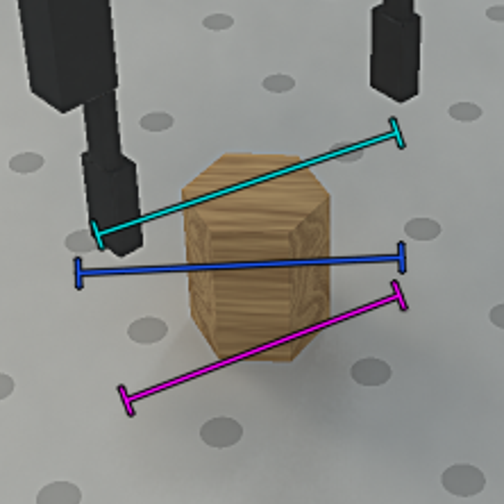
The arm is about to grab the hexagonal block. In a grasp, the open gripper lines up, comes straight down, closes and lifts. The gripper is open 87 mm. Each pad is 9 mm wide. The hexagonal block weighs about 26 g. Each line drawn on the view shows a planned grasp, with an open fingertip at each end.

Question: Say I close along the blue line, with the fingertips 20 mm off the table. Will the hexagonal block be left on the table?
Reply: No
